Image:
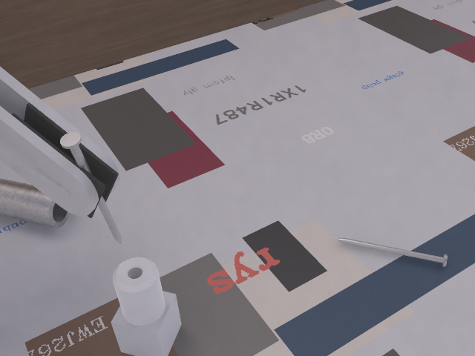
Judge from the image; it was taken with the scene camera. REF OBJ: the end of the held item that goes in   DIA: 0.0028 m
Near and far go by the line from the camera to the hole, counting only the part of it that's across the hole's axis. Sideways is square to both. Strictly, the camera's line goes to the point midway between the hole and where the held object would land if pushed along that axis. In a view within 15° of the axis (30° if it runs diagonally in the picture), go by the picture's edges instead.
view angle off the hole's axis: 41°
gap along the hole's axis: 15.5 mm
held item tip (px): (121, 244)
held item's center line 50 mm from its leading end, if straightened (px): (91, 135)
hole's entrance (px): (134, 272)
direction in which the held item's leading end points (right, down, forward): [0.10, 0.66, 0.75]
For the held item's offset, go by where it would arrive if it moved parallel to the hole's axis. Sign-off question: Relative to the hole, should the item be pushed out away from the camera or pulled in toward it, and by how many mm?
In toward the camera, 1.7 mm
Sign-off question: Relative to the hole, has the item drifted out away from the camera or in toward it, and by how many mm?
Out away from the camera, 1.7 mm
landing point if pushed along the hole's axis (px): (128, 270)
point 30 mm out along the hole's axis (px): (120, 217)
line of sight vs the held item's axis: 39°
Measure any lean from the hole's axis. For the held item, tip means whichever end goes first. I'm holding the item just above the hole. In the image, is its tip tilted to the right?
Yes
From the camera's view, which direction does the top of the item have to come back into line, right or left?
Right
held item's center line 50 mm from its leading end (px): (76, 151)
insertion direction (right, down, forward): [0.04, 0.76, 0.65]
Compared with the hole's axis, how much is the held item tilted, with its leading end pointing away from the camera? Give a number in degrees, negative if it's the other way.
6
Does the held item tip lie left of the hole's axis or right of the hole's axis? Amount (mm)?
left, 2.2 mm
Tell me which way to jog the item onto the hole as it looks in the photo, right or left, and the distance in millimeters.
Right, 2.2 millimeters
